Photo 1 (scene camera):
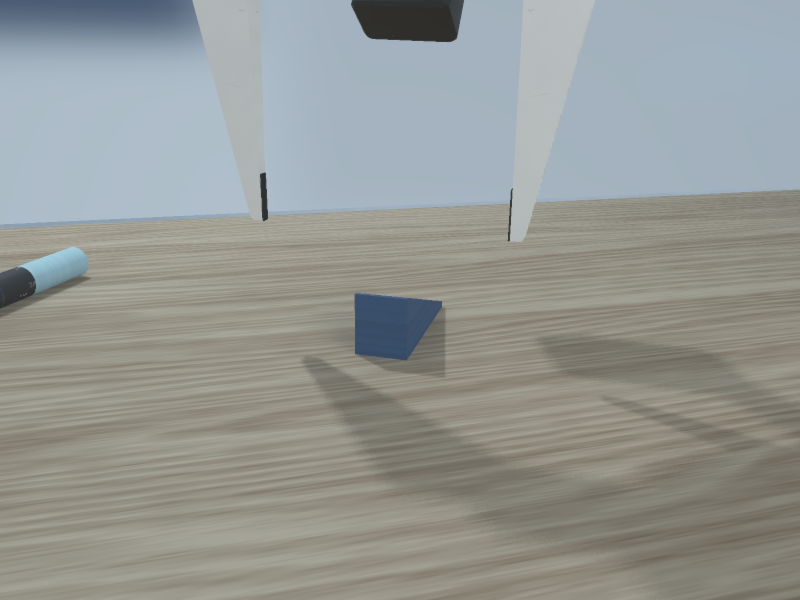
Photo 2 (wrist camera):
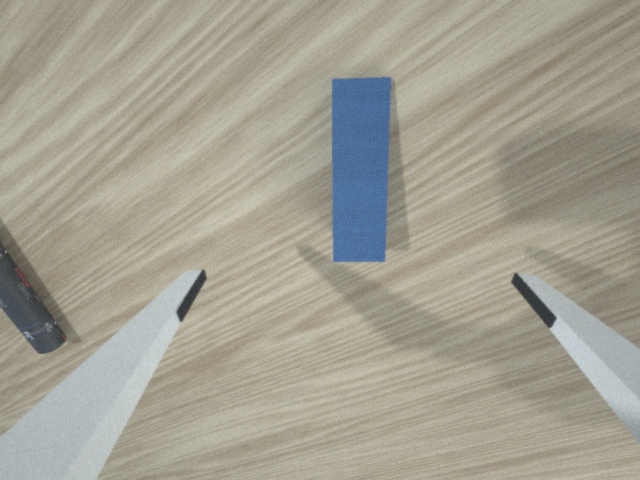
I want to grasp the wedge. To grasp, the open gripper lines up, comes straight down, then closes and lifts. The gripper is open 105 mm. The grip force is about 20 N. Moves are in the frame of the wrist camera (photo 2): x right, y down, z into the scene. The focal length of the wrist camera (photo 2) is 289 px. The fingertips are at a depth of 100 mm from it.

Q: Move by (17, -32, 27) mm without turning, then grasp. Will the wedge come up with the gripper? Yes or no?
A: Yes

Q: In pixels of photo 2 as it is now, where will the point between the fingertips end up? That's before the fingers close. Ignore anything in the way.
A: (388, 193)

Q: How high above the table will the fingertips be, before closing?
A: 12 mm

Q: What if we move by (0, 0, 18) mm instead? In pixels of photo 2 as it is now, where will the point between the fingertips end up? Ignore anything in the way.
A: (351, 270)

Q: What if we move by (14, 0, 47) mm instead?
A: (373, 264)

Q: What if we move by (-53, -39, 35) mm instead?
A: (232, 181)

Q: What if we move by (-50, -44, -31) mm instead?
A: (162, 105)
